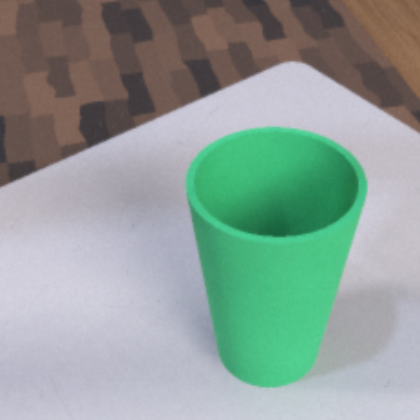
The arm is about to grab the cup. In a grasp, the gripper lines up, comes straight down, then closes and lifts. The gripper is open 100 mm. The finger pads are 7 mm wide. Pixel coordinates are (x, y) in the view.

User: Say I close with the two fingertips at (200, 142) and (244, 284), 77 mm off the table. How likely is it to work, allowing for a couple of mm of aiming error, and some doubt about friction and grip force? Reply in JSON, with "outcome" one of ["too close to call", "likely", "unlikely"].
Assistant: {"outcome": "unlikely"}
